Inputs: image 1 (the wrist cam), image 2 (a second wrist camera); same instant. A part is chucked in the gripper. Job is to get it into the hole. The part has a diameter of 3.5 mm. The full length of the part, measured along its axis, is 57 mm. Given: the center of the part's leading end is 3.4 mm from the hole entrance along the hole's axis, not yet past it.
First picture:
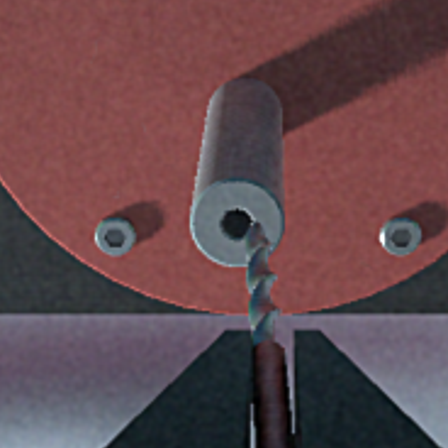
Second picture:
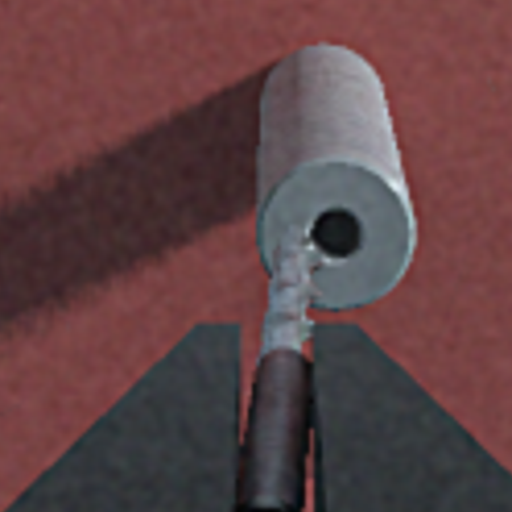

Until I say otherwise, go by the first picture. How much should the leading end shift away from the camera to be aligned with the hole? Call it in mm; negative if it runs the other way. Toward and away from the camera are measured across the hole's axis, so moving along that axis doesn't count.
0.1
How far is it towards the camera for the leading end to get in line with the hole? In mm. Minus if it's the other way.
-0.1
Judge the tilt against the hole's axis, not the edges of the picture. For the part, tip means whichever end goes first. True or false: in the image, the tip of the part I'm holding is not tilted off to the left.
False
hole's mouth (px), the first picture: (237, 224)
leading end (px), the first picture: (258, 234)
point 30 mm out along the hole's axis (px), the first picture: (230, 329)
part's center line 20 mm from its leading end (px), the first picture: (264, 305)
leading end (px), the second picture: (300, 247)
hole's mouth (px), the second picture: (335, 235)
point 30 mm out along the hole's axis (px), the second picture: (348, 361)
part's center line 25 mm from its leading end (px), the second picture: (288, 345)
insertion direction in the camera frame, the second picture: [0.00, -0.25, 0.97]
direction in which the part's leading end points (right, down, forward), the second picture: [0.04, -0.23, 0.97]
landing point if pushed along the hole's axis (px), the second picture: (300, 235)
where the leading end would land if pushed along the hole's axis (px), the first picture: (258, 224)
